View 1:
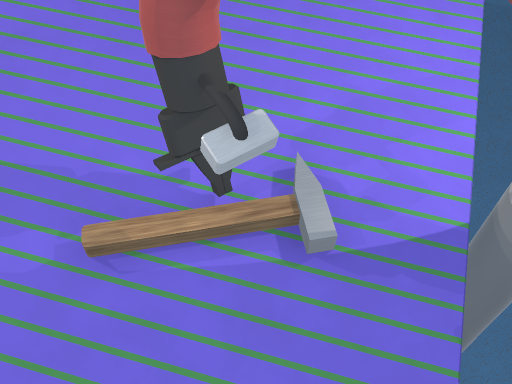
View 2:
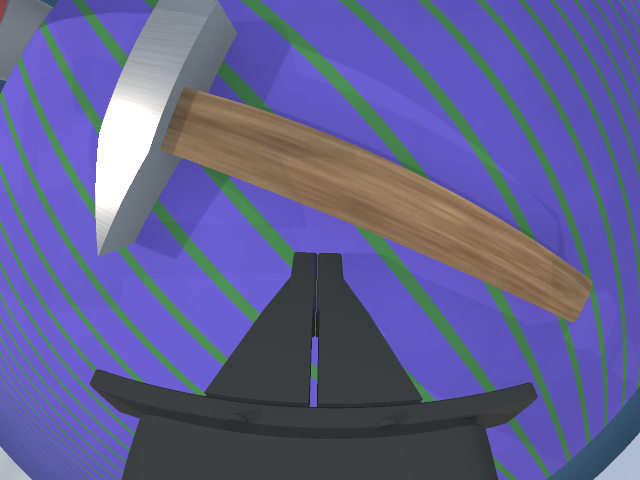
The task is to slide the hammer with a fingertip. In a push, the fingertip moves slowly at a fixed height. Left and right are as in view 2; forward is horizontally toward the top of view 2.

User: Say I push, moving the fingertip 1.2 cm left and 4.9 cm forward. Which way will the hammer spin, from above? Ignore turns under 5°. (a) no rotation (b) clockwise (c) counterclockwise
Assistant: c

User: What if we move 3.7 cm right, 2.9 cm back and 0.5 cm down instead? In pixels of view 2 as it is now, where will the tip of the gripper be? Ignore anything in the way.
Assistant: [397, 323]

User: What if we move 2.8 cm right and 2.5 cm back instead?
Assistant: [381, 321]

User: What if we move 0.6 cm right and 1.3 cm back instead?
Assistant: [331, 297]

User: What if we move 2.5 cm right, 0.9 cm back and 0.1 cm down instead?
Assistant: [376, 286]

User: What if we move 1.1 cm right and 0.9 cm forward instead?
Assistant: [344, 245]
